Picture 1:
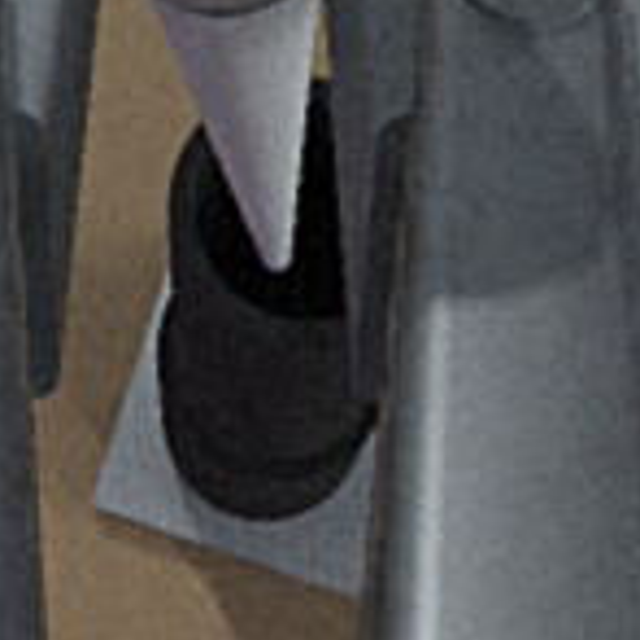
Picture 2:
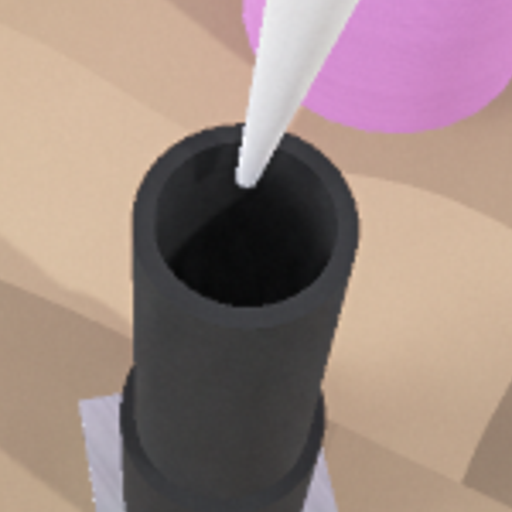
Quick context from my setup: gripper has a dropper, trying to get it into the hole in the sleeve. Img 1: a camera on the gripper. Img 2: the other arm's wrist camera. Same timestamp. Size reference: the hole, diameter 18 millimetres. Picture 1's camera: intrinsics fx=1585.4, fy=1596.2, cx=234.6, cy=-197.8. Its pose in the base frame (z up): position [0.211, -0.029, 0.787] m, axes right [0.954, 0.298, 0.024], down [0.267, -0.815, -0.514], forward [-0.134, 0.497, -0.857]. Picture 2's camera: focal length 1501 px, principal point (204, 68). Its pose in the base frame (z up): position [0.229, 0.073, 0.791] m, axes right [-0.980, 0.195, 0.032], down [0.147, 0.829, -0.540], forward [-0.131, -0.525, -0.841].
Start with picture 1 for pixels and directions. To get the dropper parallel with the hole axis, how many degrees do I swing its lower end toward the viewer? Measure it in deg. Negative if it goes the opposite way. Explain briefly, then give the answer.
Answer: Lower end at (276, 256)
30 mm back along its center line: (252, 101)
If it were straight, that would be at (297, 127)
The difference has a component of 17.5 px away from the viewer
At about 15.12 px/mm, that's 17.5 / 15.12 = 1.2 mm
Its top leans asin(1.2 / 30) = 2° that way, so its lower end points toward the viewer
Final answer: -2

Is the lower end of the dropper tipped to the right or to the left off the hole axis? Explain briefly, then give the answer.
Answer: Lower end at (276, 256)
30 mm back along its center line: (252, 101)
If it were straight, that would be at (297, 127)
The difference has a component of 49.7 px to the left
At about 15.75 px/mm, that's 49.7 / 15.75 = 3.2 mm
Its top leans asin(3.2 / 30) = 6° that way, so its lower end points to the right
Final answer: right

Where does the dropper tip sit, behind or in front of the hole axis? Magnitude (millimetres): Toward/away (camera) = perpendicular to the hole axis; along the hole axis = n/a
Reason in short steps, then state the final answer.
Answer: Picture 1: lower end at (276, 256), hole at (305, 206)
Picture 2: lower end at (246, 177), hole at (245, 221)
Let g be the gap along the axis, d the offset away from picture 1's camera, and s the offset to the right in picture 1
s ≈ -1.5 mm
In picture 1 it looks -4.2 mm out along the axis: 0.3 g + 0.96 d + 0.02 s = -4.2
In picture 2 it looks 4.3 mm out along the axis: 0.46 g - 0.81 d - 0.36 s = 4.3
Solving: g = 0.3 mm, d = -4.4 mm
Final answer: in front, 4.4 mm
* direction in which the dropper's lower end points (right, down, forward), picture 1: [0.07, 0.56, 0.82]
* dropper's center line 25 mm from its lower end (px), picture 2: (295, 39)
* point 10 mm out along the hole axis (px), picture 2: (251, 172)
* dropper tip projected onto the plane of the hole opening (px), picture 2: (246, 179)
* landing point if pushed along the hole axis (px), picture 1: (276, 257)

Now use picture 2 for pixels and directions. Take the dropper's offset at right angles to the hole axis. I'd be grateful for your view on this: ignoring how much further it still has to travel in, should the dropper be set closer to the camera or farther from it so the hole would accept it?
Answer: closer
